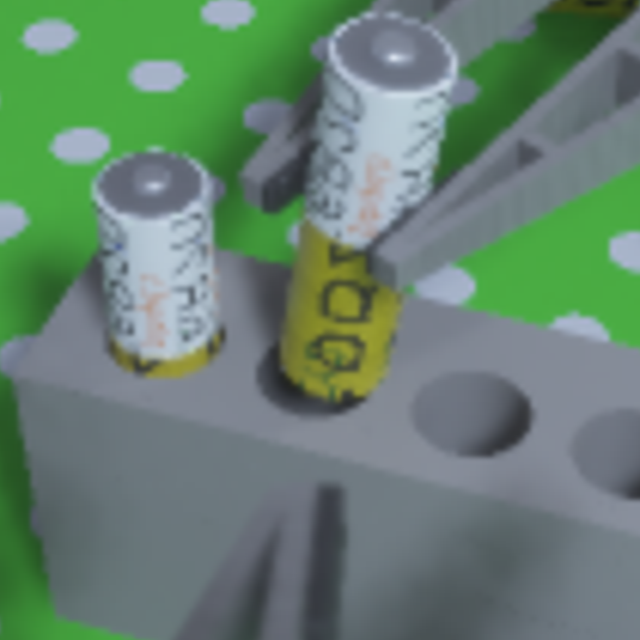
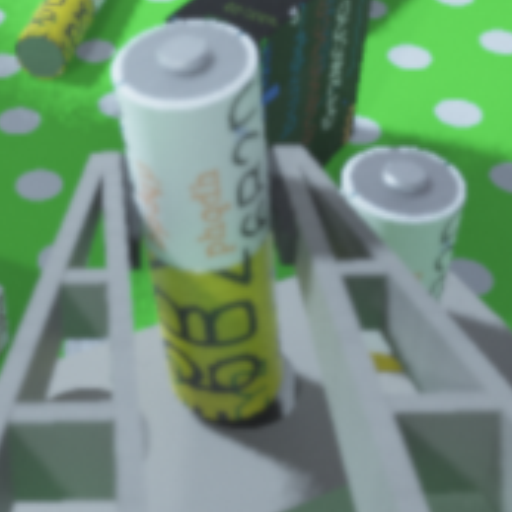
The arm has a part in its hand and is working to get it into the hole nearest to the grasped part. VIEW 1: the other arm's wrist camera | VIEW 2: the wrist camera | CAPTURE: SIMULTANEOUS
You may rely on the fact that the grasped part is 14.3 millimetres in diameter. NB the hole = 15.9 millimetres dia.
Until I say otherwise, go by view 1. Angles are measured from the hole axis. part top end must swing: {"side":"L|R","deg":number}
{"side":"L","deg":7}
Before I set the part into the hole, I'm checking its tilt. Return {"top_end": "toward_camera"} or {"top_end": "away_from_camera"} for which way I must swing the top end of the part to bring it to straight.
{"top_end": "away_from_camera"}
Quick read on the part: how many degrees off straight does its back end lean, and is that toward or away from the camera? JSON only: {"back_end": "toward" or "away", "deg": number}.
{"back_end": "toward", "deg": 3}
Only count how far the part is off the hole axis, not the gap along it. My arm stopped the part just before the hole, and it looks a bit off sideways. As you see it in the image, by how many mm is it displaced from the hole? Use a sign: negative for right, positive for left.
-2.4 mm
